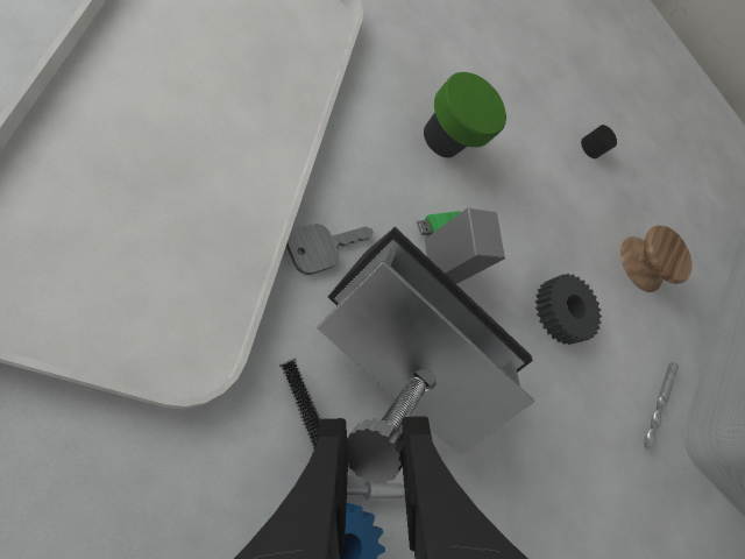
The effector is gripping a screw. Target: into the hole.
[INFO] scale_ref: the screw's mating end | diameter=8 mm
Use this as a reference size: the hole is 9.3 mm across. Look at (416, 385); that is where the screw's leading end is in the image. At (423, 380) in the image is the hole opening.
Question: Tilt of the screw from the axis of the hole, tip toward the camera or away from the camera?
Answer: away
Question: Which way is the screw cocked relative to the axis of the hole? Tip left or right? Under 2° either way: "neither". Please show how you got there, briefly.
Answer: Tip at (416, 385)
50 mm back along its center line: (372, 455)
If it were straight, that would be at (403, 474)
The difference has a component of 33.8 px left
At about 3.23 px/mm, that's 33.8 / 3.23 = 10.5 mm
Its rear end leans asin(10.5 / 50) = 12° that way, so its tip points right
=> right
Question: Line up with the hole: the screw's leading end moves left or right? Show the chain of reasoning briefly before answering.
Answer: Tip at (416, 385), hole at (423, 380)
Gap along the axis ≈ 2.6 mm
Pushed straight in, it lands at (417, 382)
Its miss has a component of 6.3 px left
Scale that way ≈ 2.46 px/mm
Offset = 6.3 / 2.46 = 2.6 mm
=> right
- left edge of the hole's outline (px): (412, 378)
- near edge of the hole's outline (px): (425, 370)
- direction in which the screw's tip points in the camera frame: [0.36, -0.23, 0.90]
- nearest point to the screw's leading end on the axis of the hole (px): (423, 383)
